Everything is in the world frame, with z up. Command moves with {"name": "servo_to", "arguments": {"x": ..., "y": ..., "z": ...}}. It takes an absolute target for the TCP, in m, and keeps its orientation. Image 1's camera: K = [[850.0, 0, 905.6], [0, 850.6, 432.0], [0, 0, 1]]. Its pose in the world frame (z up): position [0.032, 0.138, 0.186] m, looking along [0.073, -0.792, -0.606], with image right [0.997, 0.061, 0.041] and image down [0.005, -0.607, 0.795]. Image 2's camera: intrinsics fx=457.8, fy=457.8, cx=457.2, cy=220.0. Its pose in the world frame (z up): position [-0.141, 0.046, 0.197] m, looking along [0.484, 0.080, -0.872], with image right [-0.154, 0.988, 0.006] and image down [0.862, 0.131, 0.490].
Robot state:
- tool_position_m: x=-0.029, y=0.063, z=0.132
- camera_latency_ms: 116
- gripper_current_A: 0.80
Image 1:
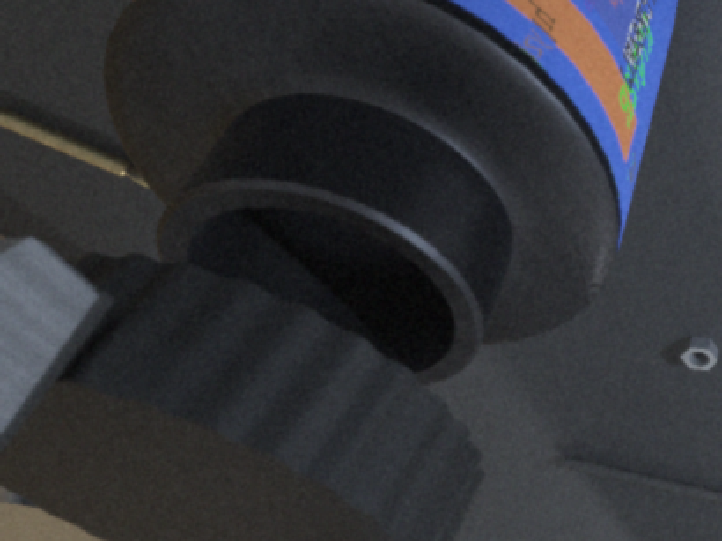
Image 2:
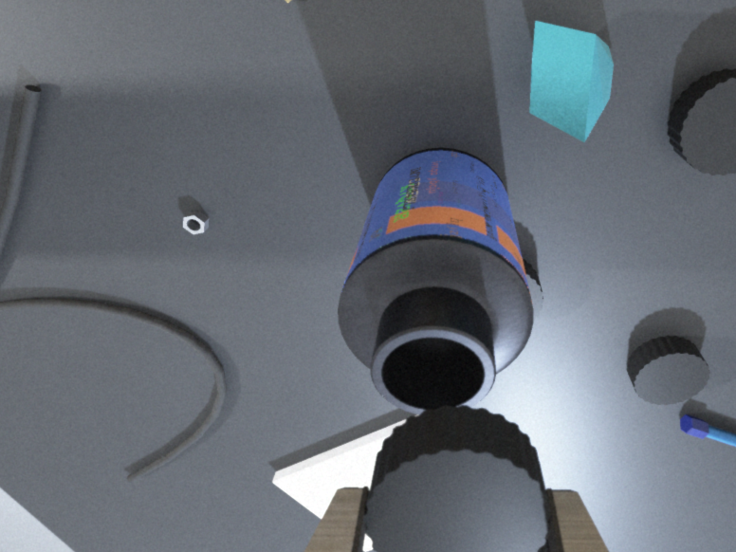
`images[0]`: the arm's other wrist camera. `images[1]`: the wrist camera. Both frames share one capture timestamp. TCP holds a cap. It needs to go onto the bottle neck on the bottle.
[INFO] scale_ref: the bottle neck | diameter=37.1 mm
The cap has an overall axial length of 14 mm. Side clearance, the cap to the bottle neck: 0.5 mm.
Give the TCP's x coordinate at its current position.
-0.029 m
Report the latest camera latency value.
116 ms
